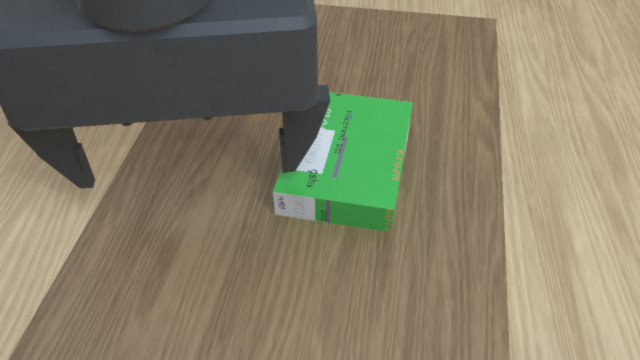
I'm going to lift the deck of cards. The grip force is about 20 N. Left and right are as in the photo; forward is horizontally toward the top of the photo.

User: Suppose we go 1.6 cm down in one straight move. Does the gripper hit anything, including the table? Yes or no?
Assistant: Yes
